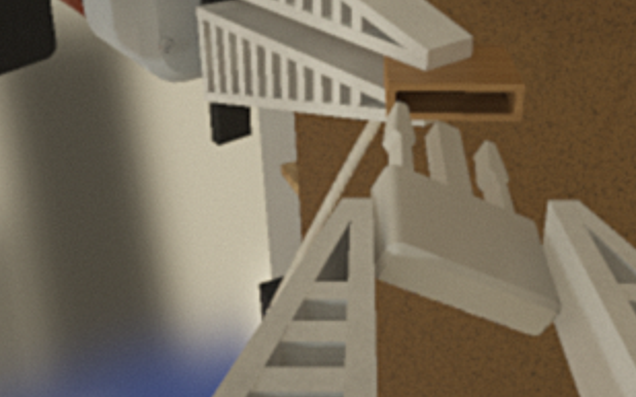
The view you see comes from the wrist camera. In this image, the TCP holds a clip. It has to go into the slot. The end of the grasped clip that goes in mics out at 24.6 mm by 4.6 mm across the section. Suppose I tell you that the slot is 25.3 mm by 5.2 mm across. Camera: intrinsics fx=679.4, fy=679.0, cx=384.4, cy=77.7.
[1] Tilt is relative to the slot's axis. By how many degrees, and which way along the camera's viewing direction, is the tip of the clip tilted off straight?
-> 6.4° toward the camera
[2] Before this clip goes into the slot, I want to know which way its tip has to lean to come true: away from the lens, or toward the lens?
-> Away from the lens
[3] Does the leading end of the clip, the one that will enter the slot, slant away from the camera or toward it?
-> toward
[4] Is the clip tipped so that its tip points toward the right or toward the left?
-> Its tip points toward the right.
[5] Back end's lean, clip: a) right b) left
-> b
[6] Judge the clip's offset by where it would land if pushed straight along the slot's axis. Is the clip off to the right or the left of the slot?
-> It's off to the left.
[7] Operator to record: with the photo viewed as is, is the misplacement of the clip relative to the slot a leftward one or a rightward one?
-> Leftward
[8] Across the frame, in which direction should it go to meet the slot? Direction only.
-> right
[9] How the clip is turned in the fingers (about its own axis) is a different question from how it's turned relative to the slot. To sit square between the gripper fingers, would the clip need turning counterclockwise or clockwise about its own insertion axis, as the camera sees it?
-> Counterclockwise
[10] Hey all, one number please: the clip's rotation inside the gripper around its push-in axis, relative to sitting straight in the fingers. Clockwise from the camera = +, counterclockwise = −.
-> 25.9°
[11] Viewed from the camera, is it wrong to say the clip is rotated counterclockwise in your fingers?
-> Yes
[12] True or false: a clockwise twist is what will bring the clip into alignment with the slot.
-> False
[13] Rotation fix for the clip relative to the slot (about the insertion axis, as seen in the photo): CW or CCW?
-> CCW
